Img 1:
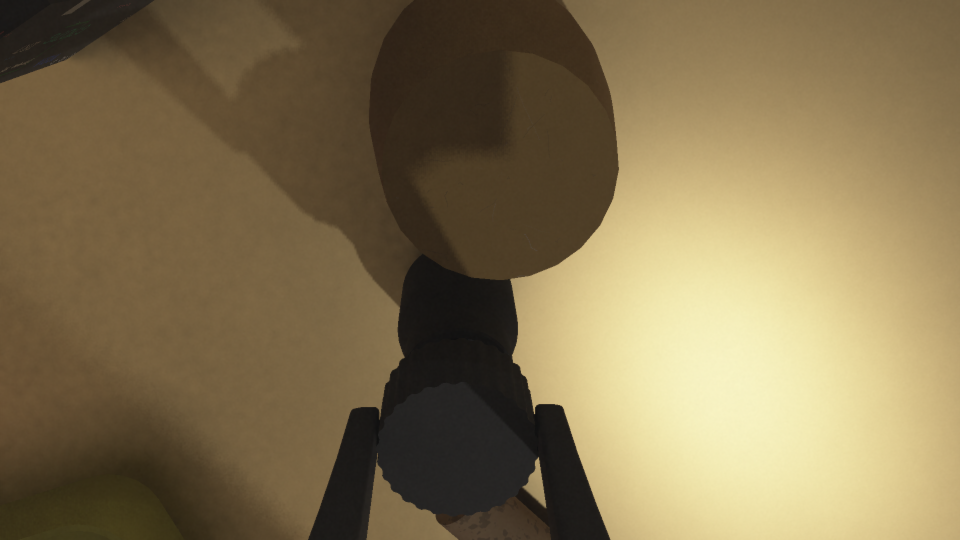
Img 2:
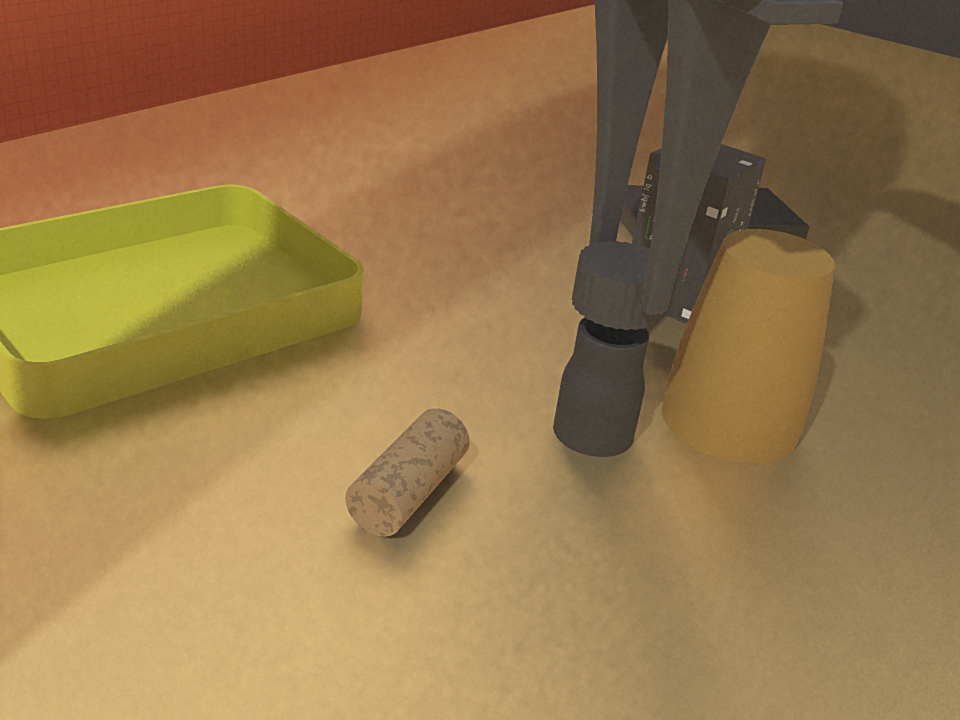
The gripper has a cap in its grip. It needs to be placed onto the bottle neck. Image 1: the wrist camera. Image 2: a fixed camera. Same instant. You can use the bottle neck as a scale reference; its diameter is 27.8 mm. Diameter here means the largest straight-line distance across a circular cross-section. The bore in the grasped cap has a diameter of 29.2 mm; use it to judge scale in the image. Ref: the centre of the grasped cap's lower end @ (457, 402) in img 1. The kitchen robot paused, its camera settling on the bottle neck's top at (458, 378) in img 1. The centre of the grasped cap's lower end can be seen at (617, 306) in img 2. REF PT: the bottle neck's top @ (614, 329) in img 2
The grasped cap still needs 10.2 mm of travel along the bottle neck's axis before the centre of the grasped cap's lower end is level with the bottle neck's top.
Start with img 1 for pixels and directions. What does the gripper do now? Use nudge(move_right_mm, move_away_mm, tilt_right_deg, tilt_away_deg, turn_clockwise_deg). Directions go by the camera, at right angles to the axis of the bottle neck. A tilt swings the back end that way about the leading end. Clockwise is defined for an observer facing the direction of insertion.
nudge(0.5, -0.5, 0, 0, 0)
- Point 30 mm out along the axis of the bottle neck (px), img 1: (460, 452)
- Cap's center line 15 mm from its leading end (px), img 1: (457, 441)
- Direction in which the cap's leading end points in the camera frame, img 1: [-0.04, -0.40, 0.91]
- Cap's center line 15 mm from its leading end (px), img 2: (624, 271)
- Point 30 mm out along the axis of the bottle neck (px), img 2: (628, 260)
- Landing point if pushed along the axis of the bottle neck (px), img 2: (612, 329)
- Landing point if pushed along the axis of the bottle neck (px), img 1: (456, 380)

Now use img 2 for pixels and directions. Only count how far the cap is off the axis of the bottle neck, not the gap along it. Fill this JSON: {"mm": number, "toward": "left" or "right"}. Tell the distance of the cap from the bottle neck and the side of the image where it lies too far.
{"mm": 1, "toward": "left"}

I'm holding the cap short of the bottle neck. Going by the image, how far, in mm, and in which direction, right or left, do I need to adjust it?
1 mm, right
